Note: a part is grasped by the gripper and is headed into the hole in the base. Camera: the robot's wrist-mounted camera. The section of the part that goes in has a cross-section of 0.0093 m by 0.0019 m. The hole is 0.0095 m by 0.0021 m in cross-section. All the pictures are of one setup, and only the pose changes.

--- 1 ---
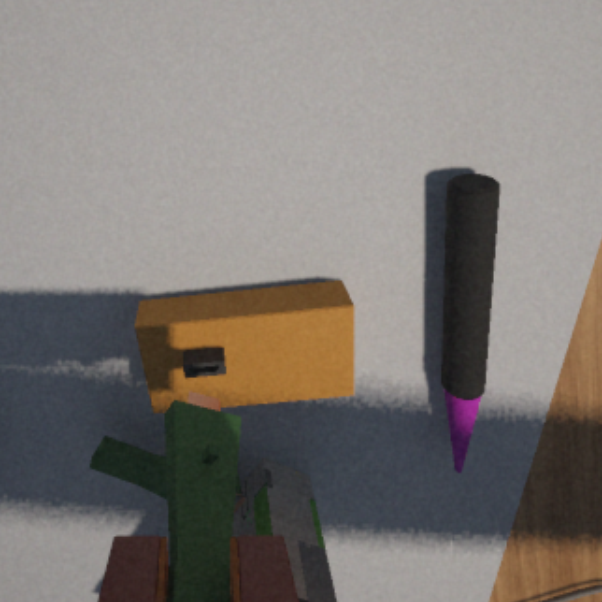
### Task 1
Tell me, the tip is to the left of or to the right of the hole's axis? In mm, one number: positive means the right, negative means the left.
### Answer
-0.3

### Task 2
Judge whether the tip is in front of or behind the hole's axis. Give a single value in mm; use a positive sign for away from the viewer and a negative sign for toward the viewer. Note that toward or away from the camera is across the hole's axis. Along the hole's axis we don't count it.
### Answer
-1.5

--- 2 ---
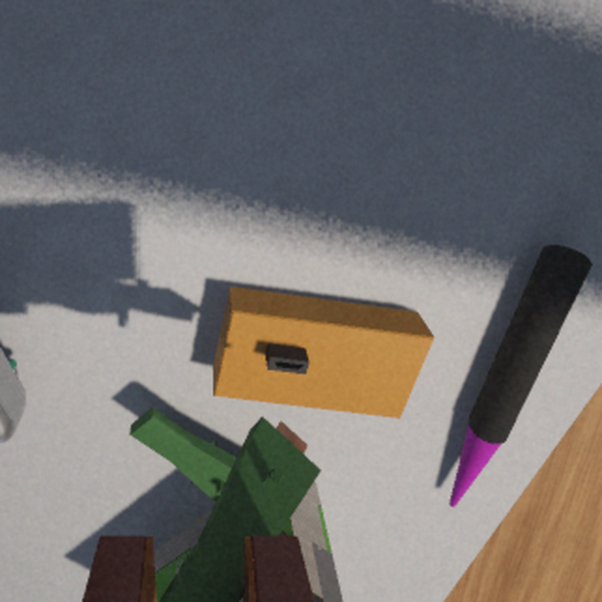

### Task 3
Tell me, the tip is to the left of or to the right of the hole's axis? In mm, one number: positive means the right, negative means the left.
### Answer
-2.8

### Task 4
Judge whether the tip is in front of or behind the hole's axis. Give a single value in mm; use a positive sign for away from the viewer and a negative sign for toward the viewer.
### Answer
+2.2
